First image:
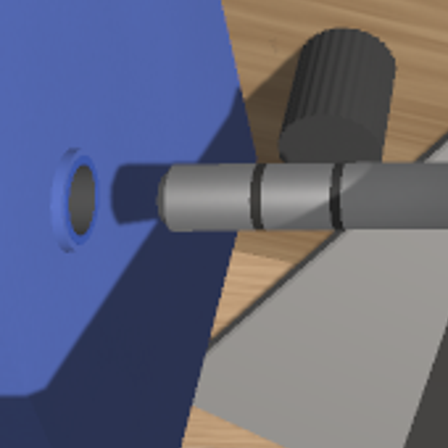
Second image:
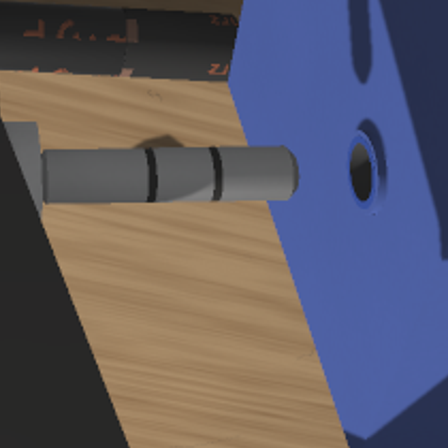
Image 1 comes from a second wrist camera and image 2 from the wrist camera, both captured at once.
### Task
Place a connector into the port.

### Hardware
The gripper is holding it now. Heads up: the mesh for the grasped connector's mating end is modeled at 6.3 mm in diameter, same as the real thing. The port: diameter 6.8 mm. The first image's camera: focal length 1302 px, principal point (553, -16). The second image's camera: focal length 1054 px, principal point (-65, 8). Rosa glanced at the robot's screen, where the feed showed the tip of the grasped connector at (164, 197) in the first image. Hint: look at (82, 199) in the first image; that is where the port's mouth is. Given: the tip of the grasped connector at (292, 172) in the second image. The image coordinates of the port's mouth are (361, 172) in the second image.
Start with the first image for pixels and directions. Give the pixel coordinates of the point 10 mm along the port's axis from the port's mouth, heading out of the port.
(185, 198)
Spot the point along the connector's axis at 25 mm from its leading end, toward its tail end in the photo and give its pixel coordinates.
(424, 195)
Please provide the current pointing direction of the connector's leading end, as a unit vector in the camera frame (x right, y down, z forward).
[-1.00, 0.01, 0.02]
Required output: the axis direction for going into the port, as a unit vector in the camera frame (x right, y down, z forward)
[-1.00, 0.01, 0.02]
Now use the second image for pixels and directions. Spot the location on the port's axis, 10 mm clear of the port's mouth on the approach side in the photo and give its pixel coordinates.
(275, 173)
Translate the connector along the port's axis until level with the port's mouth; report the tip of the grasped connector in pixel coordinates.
(360, 171)
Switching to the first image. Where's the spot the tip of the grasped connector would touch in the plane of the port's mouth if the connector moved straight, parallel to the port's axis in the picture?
(82, 198)
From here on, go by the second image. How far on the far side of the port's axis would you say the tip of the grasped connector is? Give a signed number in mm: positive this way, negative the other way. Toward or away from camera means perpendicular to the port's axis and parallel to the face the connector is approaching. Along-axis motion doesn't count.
0.1
